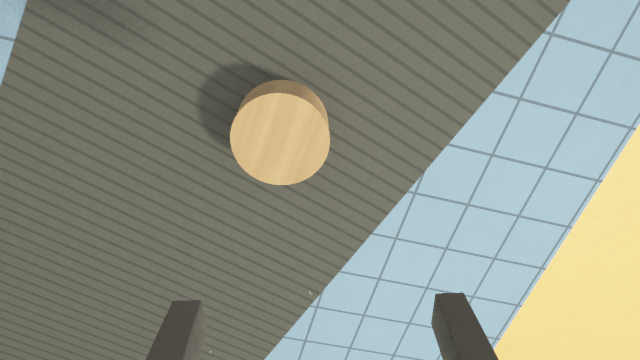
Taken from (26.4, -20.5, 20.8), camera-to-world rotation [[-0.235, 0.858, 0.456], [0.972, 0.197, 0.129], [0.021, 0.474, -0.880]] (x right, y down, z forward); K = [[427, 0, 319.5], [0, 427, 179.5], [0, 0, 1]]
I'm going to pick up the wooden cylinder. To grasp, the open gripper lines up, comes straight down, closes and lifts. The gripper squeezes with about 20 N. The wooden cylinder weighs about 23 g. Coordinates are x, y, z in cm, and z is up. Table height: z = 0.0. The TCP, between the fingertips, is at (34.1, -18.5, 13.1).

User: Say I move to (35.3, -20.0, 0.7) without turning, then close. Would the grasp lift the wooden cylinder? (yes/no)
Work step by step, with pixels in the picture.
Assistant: Open fingertips: (223, 144) and (335, 141)
Their height above the table: 0.7 cm
Way in: clear.
The fingers overlap it by 1.5 cm from their tips.
Width at the pads: 4.6 cm
Once gripped, the pads press on it about 5° from head-on.
Weight: about 23 g
Center of mass: (281, 132), 0.7 cm horizontally from the middle of where it's gripped
The pads can hold that.
Answer: yes
